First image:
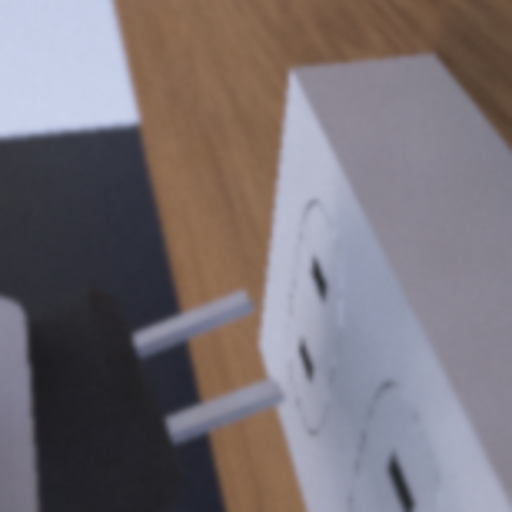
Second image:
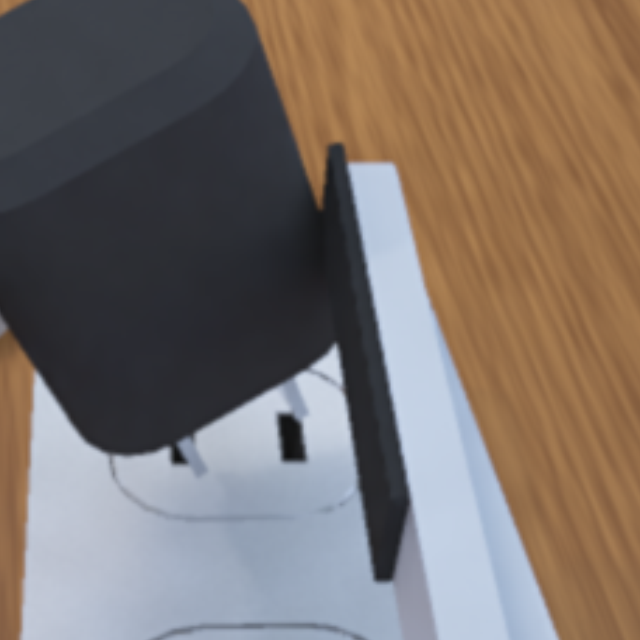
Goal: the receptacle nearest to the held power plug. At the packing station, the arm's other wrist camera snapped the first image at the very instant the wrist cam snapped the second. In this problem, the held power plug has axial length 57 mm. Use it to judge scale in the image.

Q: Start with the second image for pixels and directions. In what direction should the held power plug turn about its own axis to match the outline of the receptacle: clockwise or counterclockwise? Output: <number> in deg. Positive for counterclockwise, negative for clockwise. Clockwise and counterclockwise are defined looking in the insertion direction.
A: -21
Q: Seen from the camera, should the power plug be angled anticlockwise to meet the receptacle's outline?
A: No
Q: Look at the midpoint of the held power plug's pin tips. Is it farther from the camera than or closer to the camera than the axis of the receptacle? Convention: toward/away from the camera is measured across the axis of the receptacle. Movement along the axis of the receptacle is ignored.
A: closer
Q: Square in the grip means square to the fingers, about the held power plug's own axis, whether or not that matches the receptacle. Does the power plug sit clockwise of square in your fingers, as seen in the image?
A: No
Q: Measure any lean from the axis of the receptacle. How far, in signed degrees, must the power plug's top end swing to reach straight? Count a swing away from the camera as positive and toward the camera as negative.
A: +8°
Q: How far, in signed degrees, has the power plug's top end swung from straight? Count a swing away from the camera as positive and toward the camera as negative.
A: -8°
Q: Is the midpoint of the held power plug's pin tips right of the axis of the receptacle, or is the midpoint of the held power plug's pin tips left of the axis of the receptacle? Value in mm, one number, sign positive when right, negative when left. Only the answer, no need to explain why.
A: 1
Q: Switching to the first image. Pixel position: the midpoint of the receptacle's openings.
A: [312, 321]
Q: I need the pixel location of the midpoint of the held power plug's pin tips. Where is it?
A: [265, 345]
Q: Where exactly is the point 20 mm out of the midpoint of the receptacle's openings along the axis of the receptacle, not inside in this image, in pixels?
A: [159, 332]
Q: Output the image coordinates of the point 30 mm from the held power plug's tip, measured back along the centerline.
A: [51, 429]
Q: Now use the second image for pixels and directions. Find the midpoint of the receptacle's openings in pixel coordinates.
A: [236, 437]
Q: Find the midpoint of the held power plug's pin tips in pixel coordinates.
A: [242, 428]
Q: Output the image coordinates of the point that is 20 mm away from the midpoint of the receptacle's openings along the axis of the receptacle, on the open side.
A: [243, 315]
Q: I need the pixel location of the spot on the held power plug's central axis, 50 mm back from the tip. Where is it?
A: [86, 112]
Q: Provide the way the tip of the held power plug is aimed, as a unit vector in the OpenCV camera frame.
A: [0.32, 0.61, 0.73]
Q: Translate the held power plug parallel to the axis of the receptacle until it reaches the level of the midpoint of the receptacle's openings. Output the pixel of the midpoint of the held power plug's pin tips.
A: [239, 467]
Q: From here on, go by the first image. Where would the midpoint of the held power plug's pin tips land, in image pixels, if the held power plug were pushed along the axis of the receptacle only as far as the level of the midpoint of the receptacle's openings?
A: [319, 341]
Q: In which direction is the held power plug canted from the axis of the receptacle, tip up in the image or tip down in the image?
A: up
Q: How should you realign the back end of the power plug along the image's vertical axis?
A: Tilt it up
